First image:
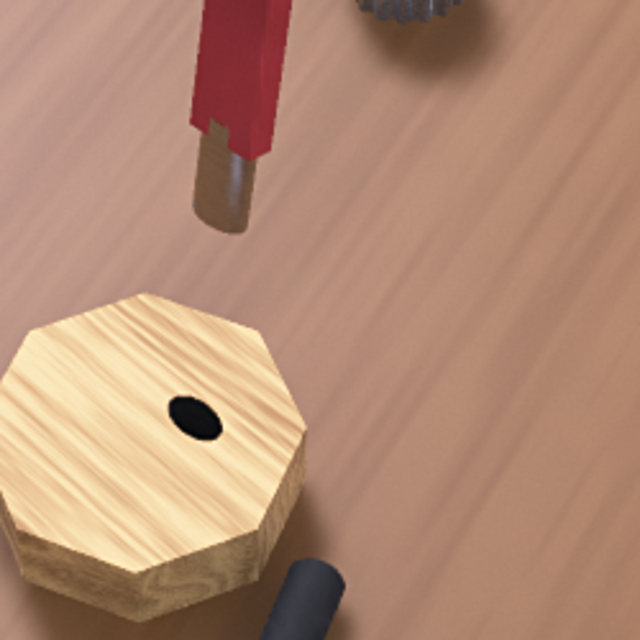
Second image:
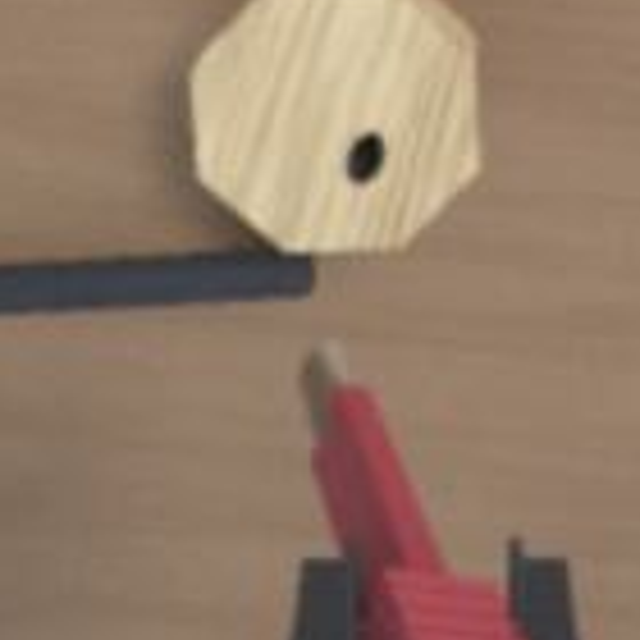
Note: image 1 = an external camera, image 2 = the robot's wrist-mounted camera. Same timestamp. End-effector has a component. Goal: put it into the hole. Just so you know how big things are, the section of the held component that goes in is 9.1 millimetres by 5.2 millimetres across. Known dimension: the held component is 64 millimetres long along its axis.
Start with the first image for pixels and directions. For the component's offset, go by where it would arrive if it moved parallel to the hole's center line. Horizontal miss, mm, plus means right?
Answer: 4 mm
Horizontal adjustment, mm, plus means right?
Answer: -4 mm
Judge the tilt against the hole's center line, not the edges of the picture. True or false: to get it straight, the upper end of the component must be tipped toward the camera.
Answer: True
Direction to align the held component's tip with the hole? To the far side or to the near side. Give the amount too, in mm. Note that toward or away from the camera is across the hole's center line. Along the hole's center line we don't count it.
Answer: far side, 4 mm
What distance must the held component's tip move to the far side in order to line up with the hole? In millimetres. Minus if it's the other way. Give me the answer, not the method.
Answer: 4
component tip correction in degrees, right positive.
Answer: 7
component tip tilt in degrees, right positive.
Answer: -7
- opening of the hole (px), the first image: (194, 418)
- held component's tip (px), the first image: (219, 217)
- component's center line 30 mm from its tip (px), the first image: (244, 29)
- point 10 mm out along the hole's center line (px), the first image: (193, 380)
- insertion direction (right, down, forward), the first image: [0.01, 0.60, 0.80]
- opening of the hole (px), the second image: (365, 158)
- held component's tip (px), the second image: (319, 371)
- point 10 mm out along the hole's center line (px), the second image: (360, 184)
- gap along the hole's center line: 55 mm
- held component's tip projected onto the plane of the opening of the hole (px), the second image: (355, 192)
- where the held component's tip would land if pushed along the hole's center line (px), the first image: (225, 440)
